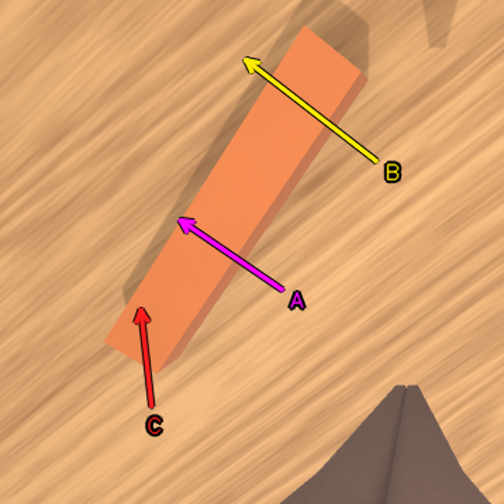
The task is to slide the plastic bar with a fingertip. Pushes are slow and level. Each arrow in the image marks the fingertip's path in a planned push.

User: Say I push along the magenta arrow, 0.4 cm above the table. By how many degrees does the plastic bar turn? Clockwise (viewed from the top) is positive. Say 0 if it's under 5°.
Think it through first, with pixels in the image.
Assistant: The push goes from (281, 289) to (180, 220).
In the image, it goes mostly left.
The center of mass is at (232, 214). Projected to the push's height, it's at (236, 213).
The push's line passes below the center of mass.
Pushing left, below the center of mass, turns it clockwise.
Answer: 28
